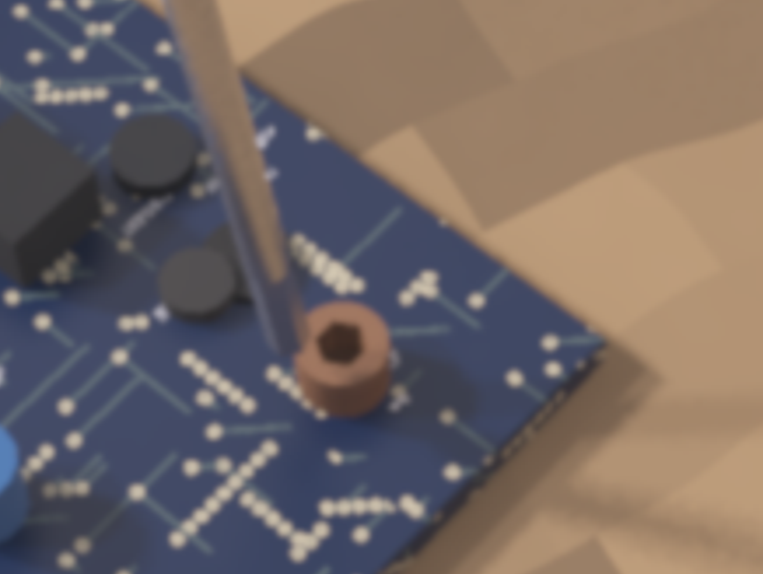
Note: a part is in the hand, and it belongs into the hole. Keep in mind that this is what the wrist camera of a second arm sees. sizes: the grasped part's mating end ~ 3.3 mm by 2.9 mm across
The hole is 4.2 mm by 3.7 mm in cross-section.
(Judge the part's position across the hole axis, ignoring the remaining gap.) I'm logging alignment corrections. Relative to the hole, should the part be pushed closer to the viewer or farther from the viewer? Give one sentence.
It should be pushed farther from the viewer.
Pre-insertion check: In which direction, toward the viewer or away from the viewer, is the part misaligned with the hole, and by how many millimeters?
Toward the viewer, 1.8 mm
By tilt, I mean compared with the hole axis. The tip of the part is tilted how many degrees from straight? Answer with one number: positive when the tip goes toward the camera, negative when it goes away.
+3.4°
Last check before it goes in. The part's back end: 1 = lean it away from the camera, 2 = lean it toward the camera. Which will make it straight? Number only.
2
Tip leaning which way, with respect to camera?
Toward the camera.
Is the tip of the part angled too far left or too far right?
Too far right
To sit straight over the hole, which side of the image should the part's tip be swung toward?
Left
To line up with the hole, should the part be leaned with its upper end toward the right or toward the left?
Its upper end should be leaned toward the right.
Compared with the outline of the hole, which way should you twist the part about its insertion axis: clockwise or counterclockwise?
Twist it clockwise.
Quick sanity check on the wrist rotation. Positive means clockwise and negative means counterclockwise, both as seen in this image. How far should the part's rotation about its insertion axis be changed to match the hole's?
19.3°
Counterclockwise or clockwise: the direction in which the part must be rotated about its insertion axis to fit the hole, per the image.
clockwise
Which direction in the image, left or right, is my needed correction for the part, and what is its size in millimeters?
Right, 3.8 mm
